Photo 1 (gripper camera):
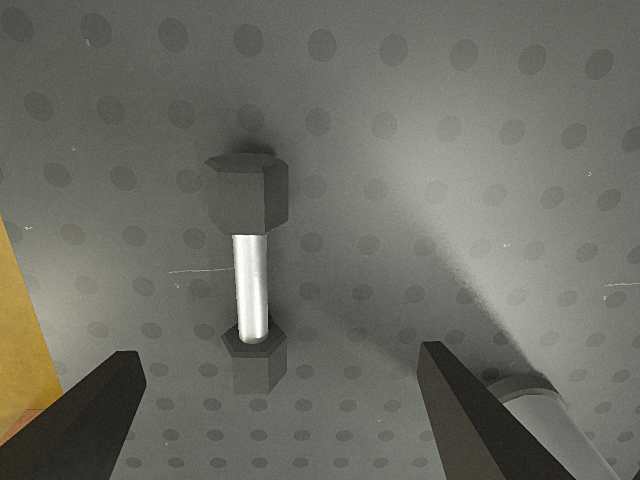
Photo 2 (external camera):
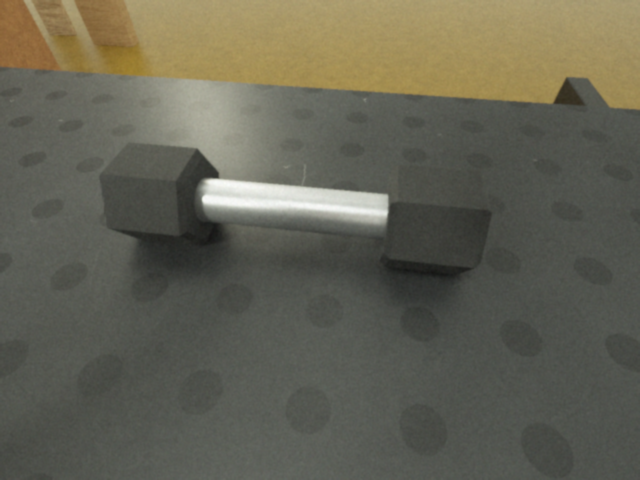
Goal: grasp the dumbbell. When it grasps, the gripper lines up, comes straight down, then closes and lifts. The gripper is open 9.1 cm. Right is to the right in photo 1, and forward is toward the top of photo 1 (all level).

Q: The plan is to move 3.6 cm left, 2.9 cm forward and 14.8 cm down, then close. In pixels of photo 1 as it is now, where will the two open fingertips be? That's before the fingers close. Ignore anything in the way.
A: (172, 171) and (307, 169)

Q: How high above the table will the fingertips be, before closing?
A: 2.1 cm

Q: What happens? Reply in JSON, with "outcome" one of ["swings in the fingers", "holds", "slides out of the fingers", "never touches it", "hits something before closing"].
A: {"outcome": "swings in the fingers"}
